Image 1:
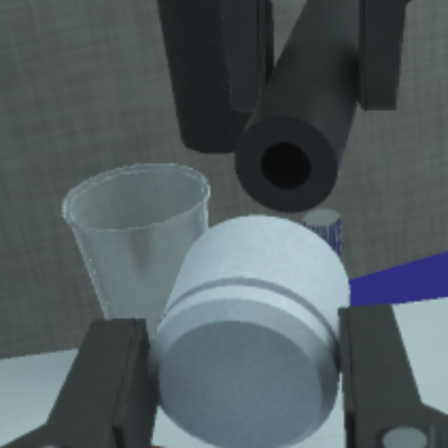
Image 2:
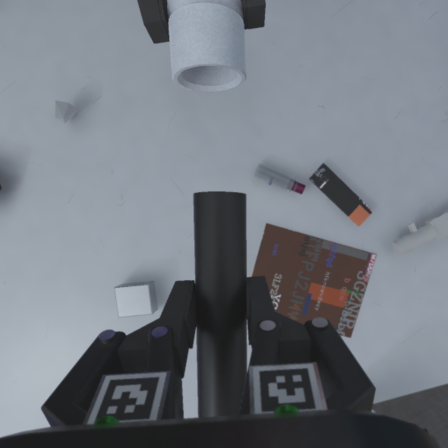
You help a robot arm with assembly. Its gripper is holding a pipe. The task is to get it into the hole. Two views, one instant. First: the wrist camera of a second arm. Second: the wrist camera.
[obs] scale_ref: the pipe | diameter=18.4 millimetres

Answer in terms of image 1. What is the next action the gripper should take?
Swing the pipe's rear end 2 degrees left, pivoting on its tip. Shift the pipe 1.9 mm right and 1.3 mm away from the camera. Then push it straight in.
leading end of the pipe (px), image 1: (285, 166)
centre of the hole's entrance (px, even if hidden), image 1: (265, 290)
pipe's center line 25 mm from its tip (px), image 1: (306, 110)
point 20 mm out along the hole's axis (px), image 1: (281, 225)
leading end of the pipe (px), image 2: (220, 194)
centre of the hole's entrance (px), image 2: (209, 79)
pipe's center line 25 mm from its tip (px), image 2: (220, 265)
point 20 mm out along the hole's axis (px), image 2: (213, 140)
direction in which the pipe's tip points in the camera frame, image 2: [0.00, -0.99, -0.13]
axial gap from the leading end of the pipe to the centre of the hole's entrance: 38.4 mm
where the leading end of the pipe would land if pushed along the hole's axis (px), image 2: (213, 77)
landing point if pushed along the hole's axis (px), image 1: (254, 279)
